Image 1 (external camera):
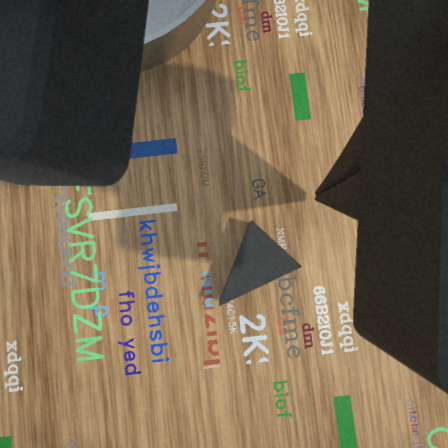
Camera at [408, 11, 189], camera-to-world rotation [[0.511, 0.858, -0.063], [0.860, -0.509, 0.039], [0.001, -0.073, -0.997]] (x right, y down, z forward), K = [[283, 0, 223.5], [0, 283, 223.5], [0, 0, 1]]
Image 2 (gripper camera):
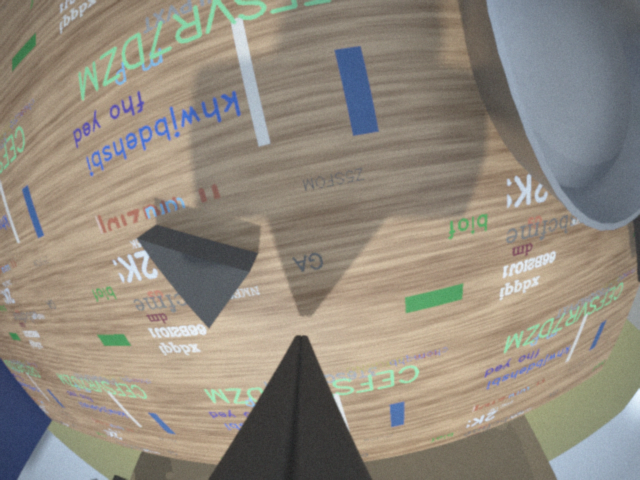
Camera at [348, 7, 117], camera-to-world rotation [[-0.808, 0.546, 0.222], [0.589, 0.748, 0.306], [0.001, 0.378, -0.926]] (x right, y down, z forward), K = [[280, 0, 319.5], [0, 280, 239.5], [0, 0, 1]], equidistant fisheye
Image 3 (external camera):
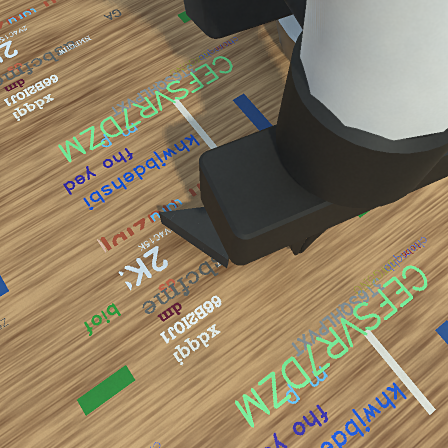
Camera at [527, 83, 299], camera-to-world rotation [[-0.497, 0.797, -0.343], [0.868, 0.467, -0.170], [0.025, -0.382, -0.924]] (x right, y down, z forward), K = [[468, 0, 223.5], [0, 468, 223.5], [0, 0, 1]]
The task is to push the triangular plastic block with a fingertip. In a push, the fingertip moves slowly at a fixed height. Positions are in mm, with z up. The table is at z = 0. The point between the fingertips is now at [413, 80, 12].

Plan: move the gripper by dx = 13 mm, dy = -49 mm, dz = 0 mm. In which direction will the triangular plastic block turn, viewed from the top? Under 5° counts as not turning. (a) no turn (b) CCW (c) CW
a

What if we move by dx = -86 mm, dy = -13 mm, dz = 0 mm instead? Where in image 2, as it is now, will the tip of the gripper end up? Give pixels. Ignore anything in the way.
[444, 224]

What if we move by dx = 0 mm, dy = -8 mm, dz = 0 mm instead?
[291, 329]

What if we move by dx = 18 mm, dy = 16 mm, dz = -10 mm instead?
[295, 355]
